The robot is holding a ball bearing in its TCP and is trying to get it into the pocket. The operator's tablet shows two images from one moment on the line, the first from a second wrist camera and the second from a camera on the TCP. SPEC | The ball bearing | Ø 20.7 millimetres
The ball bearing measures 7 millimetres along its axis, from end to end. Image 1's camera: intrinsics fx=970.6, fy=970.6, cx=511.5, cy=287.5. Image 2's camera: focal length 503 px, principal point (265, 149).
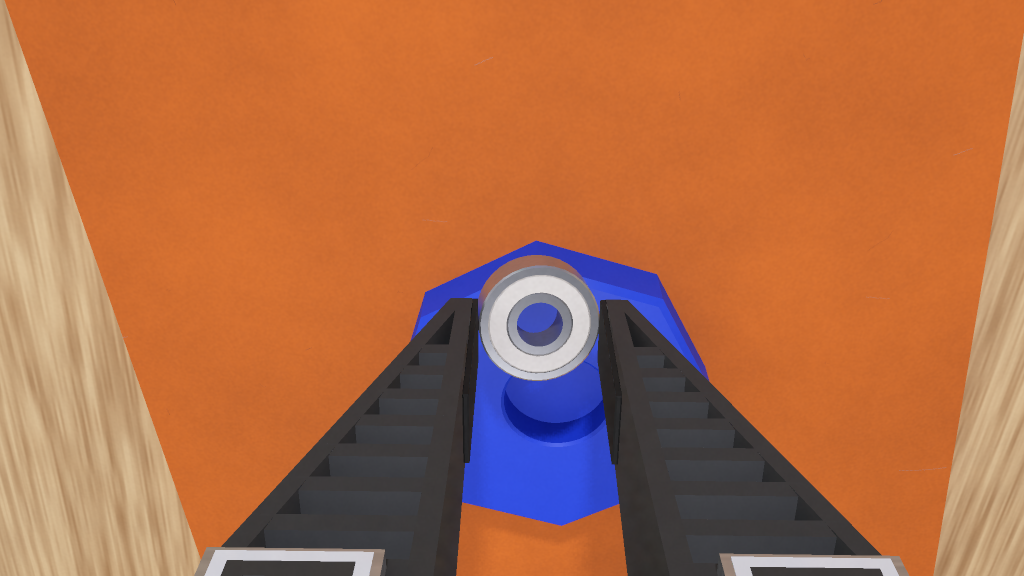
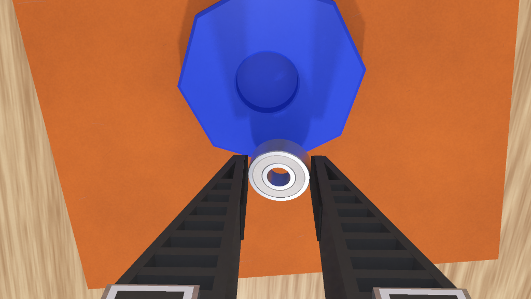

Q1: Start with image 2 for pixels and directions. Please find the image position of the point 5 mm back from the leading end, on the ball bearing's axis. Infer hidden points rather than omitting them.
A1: (279, 173)
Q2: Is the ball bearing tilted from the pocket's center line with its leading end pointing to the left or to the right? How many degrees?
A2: 6° right
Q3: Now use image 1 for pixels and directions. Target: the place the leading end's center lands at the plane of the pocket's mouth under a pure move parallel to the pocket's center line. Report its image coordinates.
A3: (534, 288)
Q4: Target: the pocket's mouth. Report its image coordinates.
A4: (557, 402)
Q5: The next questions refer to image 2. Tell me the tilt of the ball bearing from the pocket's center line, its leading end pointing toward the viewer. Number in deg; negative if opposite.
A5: +13
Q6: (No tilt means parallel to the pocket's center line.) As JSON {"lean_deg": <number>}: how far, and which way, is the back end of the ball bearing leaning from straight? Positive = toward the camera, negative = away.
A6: {"lean_deg": -13}
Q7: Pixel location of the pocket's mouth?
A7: (267, 83)
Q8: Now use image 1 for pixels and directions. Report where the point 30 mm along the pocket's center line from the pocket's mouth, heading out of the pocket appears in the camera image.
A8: (562, 508)
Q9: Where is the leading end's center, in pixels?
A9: (534, 311)
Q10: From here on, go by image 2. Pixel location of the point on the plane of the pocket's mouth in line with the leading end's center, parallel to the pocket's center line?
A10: (280, 155)
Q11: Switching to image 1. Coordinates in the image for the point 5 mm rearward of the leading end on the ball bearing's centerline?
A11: (538, 320)
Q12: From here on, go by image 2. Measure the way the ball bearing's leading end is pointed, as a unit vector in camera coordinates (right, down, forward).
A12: [0.12, -0.56, 0.82]
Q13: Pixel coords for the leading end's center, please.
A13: (280, 164)
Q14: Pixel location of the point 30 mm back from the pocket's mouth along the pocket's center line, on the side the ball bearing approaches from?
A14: (266, 108)
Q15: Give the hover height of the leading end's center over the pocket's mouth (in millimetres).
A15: 8.3
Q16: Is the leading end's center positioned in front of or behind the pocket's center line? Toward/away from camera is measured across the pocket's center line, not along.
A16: behind
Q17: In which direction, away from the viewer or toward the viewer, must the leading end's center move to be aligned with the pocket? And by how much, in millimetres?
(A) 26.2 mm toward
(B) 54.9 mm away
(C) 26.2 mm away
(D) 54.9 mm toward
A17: A
